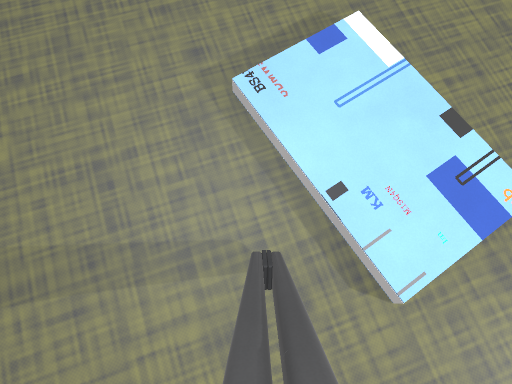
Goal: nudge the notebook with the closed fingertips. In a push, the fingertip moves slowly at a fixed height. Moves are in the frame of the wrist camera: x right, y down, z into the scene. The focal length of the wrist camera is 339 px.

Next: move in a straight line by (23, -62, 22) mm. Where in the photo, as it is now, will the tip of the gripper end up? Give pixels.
(308, 133)

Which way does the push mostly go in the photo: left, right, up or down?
up

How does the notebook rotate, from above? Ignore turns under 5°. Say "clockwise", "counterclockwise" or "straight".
clockwise
